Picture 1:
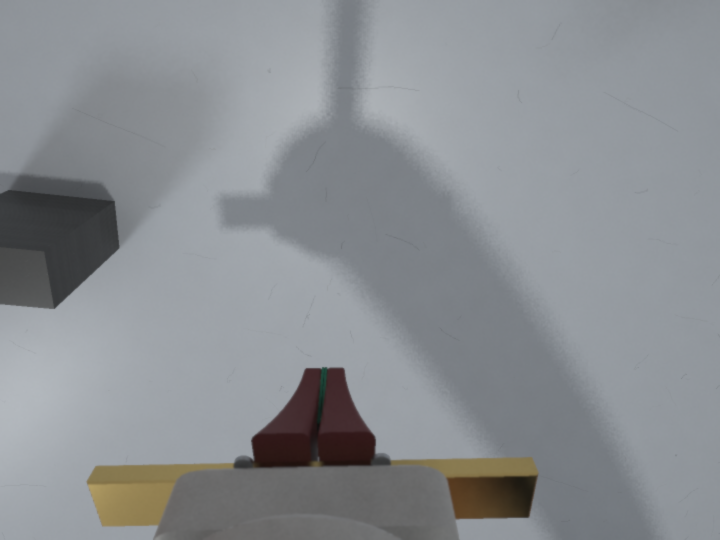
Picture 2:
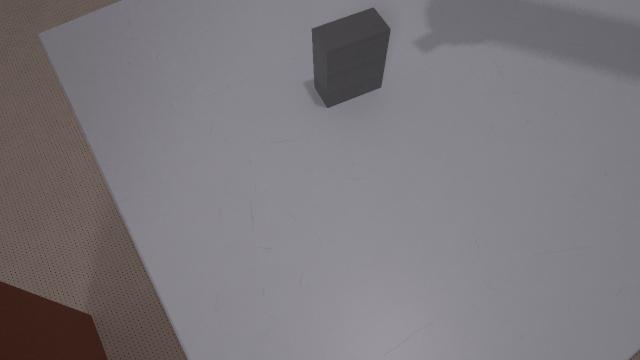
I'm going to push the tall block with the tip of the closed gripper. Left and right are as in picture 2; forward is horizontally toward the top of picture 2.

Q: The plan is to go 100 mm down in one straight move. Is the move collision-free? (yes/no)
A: yes
